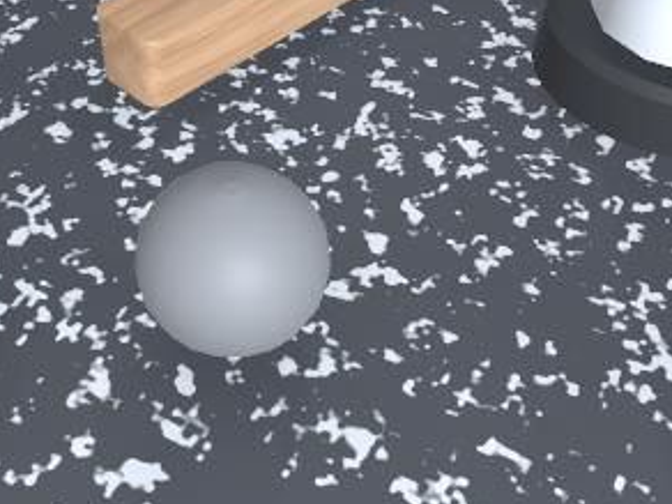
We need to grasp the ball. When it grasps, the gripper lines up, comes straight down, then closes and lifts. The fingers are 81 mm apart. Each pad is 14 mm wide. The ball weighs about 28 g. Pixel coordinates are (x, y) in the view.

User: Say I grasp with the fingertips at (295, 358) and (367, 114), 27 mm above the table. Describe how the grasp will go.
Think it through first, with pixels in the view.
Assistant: Way in: clear.
The fingers overlap it by 12 mm from their tips.
They only catch its edge, so the first finger pushes it aside.
Answer: A finger catches its edge, and pushes it aside.
